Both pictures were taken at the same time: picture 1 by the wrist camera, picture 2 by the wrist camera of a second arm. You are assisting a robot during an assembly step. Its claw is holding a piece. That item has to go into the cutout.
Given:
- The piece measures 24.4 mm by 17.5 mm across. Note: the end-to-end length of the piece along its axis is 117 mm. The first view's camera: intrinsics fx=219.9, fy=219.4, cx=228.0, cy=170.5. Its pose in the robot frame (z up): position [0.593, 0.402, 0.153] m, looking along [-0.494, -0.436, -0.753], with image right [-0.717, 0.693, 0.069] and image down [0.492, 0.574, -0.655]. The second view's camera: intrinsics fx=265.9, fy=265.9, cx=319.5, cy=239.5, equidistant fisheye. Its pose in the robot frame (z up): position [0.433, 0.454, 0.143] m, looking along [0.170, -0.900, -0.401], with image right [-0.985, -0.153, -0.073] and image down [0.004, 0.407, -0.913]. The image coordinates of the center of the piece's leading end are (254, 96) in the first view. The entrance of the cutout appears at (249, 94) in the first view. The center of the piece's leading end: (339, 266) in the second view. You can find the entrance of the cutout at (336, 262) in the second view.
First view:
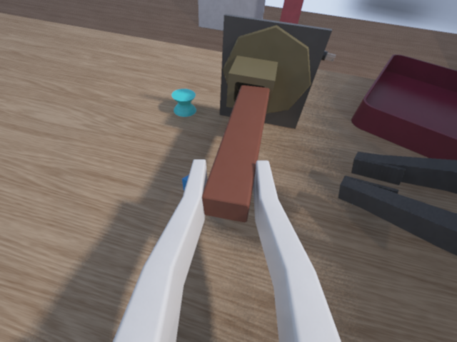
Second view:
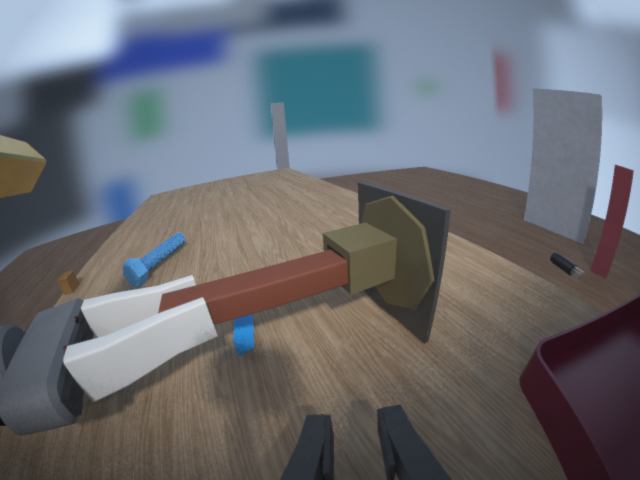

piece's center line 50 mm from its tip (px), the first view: (245, 131)
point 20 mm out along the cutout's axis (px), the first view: (245, 107)
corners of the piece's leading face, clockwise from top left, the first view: (241, 85), (269, 88), (266, 106), (240, 102)
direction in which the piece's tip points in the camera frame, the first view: [0.21, -0.73, 0.65]
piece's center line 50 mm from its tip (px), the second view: (267, 287)
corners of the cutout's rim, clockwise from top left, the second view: (326, 243), (345, 257), (345, 283), (328, 266)
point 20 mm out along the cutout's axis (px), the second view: (309, 270)
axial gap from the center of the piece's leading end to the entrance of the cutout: 0.2 mm
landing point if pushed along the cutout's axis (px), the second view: (339, 265)
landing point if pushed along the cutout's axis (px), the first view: (254, 95)

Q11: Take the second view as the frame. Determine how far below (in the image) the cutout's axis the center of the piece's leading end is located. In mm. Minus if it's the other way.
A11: 2.8

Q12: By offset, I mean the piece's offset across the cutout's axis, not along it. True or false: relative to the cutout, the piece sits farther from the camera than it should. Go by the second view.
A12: False

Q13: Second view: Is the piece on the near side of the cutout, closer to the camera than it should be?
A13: Yes
